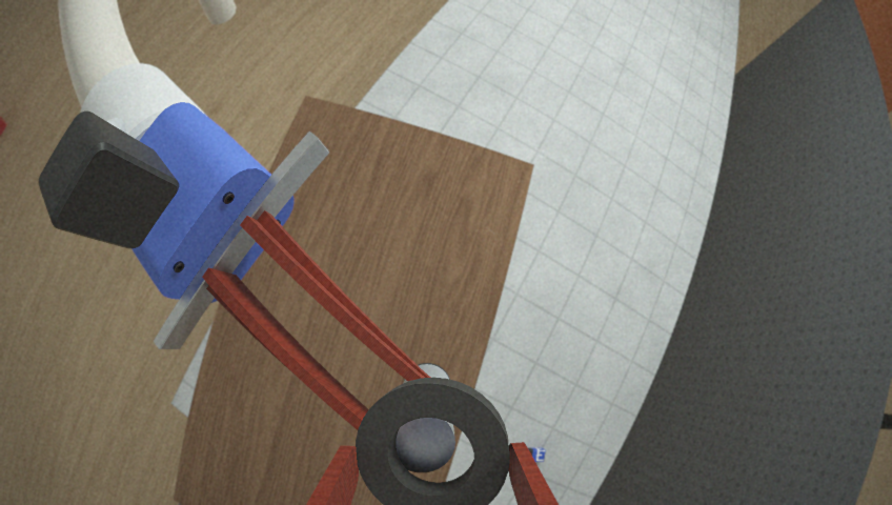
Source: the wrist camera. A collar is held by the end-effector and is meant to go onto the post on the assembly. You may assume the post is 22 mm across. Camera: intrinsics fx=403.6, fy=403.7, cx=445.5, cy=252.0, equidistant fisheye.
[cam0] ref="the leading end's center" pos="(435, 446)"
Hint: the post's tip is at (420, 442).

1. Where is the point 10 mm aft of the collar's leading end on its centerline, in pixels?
(430, 458)
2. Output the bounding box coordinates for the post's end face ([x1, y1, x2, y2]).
[386, 411, 455, 472]
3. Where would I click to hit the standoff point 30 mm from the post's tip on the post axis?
(416, 483)
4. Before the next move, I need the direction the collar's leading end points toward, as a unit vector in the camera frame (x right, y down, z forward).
[0.12, 0.13, 0.98]
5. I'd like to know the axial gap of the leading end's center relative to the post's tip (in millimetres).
3.7 mm
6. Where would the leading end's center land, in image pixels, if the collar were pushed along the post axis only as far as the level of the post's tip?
(435, 442)
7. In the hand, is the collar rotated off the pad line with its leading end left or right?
Right
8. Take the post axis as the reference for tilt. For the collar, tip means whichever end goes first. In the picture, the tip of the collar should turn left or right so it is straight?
left
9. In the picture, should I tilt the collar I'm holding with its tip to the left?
Yes
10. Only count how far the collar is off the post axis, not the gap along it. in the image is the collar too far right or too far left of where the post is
too far right
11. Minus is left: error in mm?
4.6 mm
